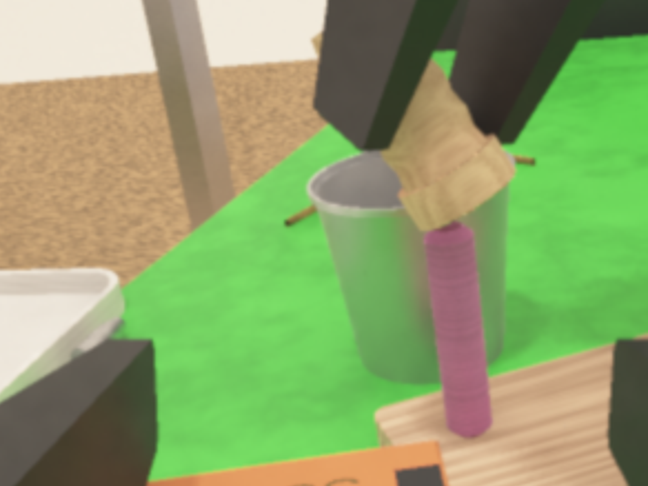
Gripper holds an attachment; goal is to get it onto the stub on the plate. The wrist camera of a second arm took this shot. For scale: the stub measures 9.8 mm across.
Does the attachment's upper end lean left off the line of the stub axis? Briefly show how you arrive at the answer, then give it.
Lower end at (467, 200)
20 mm back along its center line: (411, 112)
If it were straight, that would be at (457, 98)
The difference has a component of 47.1 px left
At about 5.41 px/mm, that's 47.1 / 5.41 = 8.7 mm
Its upper end leans asin(8.7 / 20) = 26° that way, so its lower end points right
Final answer: yes
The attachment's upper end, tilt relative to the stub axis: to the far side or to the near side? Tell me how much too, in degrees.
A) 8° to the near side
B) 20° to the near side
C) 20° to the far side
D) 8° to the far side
D
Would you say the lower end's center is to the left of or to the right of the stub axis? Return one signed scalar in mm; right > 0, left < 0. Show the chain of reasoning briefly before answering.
Lower end at (467, 200), stub at (447, 226)
Gap along the axis ≈ 5.4 mm
Pushed straight on, it lands at (470, 226)
Its miss has a component of 22.5 px right
Scale that way ≈ 5.18 px/mm
Offset = 22.5 / 5.18 = 4.3 mm
Final answer: 4.3
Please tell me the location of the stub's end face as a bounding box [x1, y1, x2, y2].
[432, 220, 462, 231]
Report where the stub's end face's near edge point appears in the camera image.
(447, 231)
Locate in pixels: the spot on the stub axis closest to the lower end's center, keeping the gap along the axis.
(444, 200)
